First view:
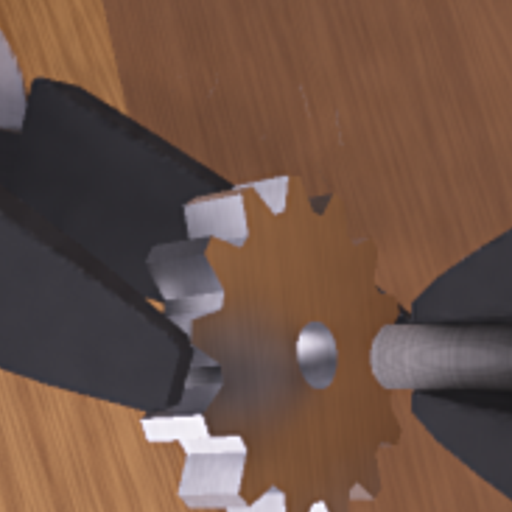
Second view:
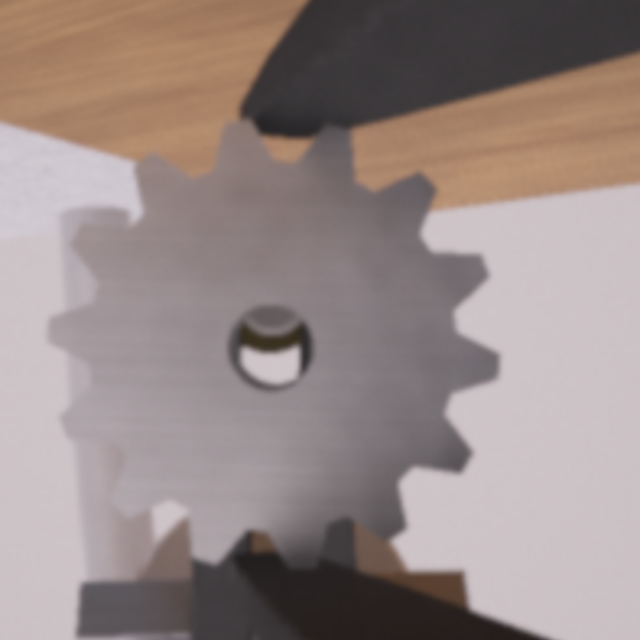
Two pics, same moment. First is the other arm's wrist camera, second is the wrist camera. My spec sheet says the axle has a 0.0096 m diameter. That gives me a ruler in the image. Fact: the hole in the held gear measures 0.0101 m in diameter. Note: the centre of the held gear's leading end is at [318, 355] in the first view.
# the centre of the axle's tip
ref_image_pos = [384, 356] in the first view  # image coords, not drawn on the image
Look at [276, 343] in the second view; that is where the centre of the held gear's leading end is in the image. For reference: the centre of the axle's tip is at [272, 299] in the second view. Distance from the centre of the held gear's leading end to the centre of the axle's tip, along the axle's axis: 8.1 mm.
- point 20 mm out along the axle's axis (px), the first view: [278, 355]
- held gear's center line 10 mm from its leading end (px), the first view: [263, 360]
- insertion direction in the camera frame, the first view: [0.88, 0.00, -0.47]
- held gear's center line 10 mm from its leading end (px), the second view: [270, 348]
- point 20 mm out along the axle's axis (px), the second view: [275, 297]
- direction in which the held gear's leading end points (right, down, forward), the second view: [0.07, -0.06, 1.00]
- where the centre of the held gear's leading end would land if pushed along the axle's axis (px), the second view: [275, 341]
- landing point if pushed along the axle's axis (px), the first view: [364, 355]
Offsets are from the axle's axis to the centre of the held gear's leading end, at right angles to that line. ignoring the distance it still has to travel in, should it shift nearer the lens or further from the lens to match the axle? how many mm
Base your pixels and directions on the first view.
further from the lens, 5.6 mm
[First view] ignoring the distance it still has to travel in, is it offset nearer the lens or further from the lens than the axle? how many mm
nearer the lens, 5.6 mm
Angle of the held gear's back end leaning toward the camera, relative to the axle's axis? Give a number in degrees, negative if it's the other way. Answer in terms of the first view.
1
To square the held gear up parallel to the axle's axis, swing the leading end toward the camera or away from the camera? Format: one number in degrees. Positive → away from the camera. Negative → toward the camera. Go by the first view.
-1
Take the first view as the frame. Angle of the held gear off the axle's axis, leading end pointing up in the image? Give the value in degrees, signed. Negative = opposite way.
5
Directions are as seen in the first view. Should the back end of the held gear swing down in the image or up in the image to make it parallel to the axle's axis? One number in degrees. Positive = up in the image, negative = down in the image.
5
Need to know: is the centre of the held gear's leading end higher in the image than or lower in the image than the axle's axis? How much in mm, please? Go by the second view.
lower, 5.6 mm
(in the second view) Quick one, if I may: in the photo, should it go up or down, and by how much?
Up, 5.6 mm
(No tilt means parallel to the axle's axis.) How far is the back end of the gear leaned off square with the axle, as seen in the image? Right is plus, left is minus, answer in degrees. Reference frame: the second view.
-5°
